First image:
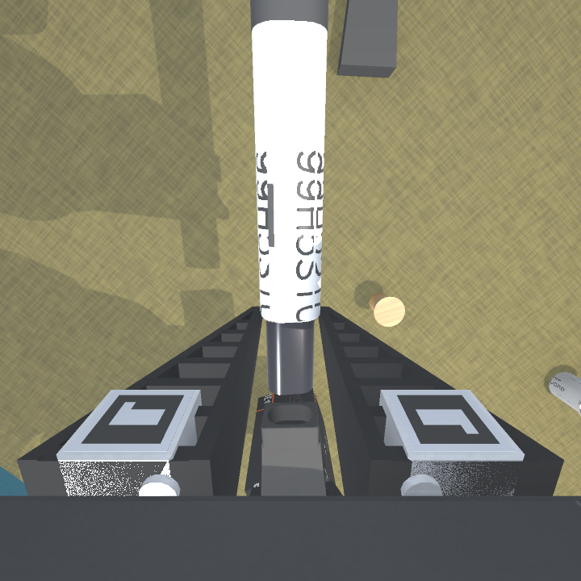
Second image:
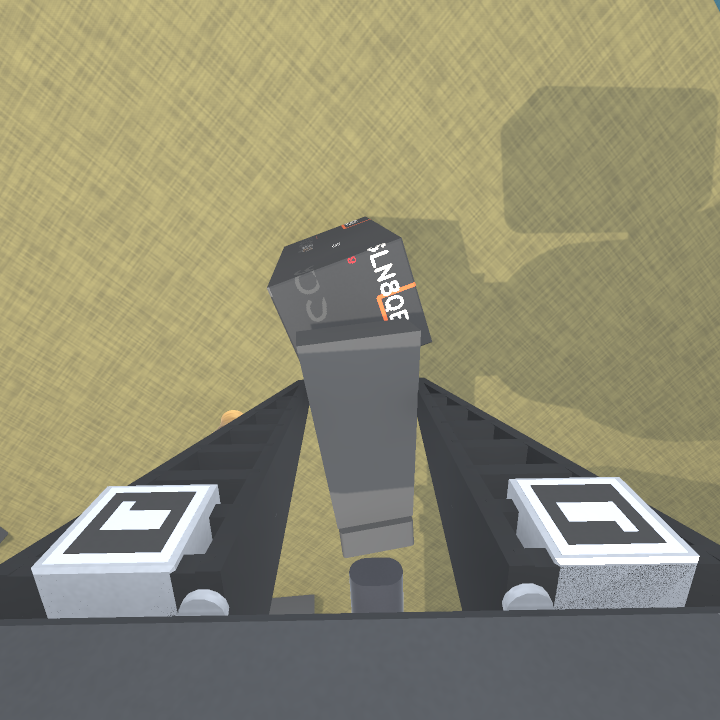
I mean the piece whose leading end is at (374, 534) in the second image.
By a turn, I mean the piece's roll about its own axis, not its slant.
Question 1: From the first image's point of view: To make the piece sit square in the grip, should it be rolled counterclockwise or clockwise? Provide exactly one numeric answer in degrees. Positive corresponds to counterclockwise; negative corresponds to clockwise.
9

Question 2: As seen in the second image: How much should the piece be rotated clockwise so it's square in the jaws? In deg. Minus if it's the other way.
9

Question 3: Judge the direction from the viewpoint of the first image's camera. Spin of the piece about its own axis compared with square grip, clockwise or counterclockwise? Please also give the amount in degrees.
Clockwise, 9°

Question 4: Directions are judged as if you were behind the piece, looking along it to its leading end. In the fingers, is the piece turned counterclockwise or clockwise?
Counterclockwise
